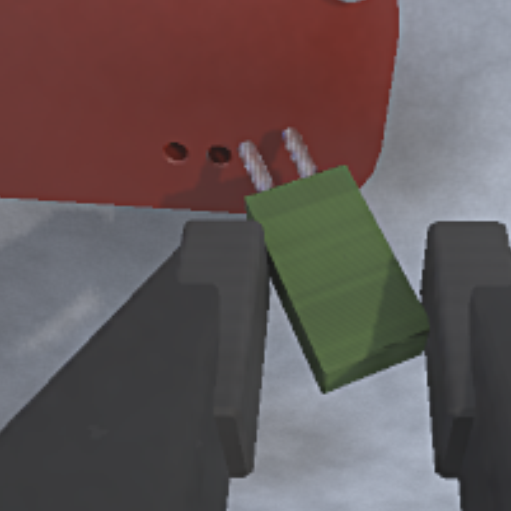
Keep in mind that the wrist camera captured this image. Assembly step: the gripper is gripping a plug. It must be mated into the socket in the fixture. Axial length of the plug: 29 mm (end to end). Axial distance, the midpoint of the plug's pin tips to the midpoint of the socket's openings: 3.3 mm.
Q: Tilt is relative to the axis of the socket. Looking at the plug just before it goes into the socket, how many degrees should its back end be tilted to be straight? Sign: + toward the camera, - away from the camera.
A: +9°

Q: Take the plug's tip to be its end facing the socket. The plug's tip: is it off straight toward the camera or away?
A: Toward, by 9°.

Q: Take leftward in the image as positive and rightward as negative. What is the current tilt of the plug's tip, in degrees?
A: 27°

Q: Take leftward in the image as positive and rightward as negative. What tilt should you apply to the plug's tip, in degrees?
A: -27°

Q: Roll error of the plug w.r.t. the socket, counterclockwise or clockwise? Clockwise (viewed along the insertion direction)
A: Counterclockwise

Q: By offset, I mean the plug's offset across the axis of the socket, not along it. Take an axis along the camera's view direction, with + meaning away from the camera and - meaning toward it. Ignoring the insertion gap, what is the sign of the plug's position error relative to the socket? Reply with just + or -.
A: -

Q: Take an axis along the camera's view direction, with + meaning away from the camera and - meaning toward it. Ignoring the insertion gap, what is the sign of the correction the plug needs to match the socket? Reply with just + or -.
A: +

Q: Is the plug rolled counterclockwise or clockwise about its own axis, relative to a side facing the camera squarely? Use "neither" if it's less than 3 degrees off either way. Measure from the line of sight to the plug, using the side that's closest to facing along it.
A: Clockwise

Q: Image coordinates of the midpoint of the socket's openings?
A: x=197, y=155

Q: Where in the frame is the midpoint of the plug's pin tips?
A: x=268, y=140

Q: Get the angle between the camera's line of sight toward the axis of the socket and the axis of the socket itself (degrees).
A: 39

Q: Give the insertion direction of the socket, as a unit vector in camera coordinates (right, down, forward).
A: [0.00, -0.74, 0.67]

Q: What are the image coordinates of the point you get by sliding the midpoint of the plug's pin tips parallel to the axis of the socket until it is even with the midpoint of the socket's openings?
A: x=270, y=123

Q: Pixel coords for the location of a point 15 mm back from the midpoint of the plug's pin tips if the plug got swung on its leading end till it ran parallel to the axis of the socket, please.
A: x=256, y=235
